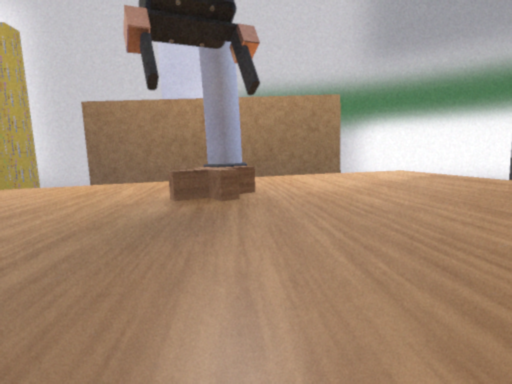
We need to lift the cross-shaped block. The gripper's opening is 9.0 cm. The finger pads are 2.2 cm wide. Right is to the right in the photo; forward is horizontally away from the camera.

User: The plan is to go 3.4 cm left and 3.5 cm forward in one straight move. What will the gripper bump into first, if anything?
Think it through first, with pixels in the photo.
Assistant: Path of the gripper's tip: (207, 85) to (179, 94)
Height above the table: 10.4 cm to 10.4 cm
Nothing is in the way.
Answer: Nothing
